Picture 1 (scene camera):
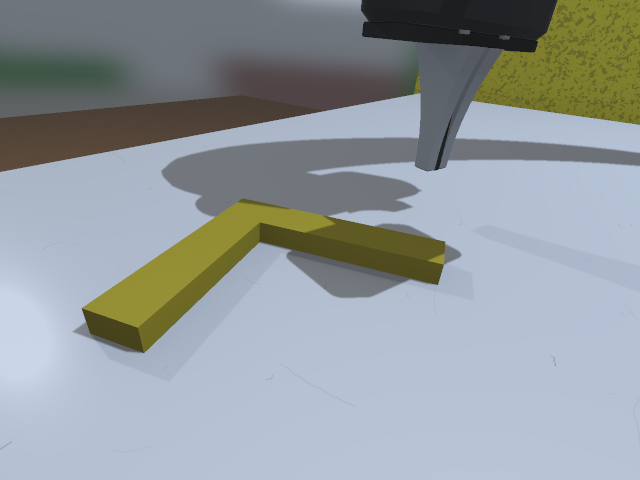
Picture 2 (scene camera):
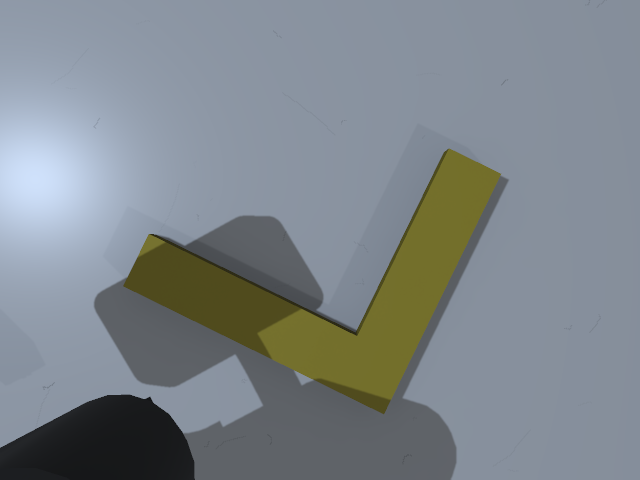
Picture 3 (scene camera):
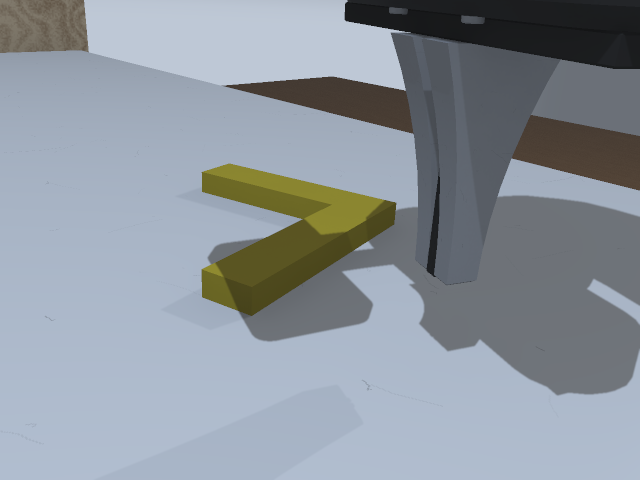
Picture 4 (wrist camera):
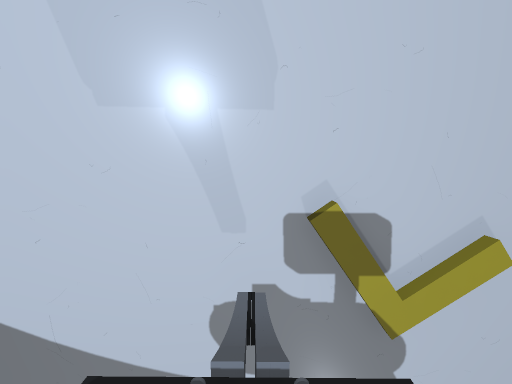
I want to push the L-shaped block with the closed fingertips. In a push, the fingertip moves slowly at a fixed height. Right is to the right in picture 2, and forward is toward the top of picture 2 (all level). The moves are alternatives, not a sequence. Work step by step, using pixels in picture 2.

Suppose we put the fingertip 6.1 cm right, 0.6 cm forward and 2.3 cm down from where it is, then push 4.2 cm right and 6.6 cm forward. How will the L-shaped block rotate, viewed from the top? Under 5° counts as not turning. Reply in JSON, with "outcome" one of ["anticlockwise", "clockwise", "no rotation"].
Center of mass: (334, 294)
Path: (251, 423) to (361, 253)
The line of the push goes through the center of mass.
That leaves almost no lever to turn it.
Answer: {"outcome": "no rotation"}

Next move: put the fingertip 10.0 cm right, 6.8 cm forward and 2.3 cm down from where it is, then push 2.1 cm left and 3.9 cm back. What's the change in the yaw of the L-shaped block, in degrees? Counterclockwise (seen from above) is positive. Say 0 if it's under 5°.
Center of mass: (334, 294)
Path: (351, 264) to (297, 364)
The line of the push goes through the center of mass.
That leaves almost no lever to turn it.
Answer: 0

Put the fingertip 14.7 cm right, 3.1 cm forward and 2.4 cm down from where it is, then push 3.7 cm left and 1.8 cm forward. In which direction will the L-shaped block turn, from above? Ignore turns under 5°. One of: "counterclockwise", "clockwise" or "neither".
Center of mass: (334, 294)
Path: (473, 359) to (377, 311)
Looking along the push, its line passes 0.1 cm right of the center of mass.
That leaves almost no lever to turn it.
Answer: neither

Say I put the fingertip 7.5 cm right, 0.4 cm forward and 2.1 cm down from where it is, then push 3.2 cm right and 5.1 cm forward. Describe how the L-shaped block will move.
Center of mass: (334, 294)
Path: (287, 431) to (371, 298)
Looking along the push, its line passes 1.3 cm right of the center of mass.
Pushing on the right turns it counterclockwise.
Answer: It slides, and turns counterclockwise by about 25° (seen from above).

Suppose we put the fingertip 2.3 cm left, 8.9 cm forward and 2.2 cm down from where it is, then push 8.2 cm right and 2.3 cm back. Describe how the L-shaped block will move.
Center of mass: (334, 294)
Path: (34, 210) to (246, 269)
The line of the push goes through the center of mass.
That leaves almost no lever to turn it.
Answer: It slides along with almost no turn.

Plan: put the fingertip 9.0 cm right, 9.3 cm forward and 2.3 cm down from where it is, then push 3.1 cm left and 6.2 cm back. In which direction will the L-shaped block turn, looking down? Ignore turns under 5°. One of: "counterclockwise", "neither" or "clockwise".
Center of mass: (334, 294)
Path: (327, 200) to (248, 361)
Looking along the push, its line passes 1.8 cm right of the center of mass.
Pushing on the right turns it counterclockwise.
Answer: counterclockwise
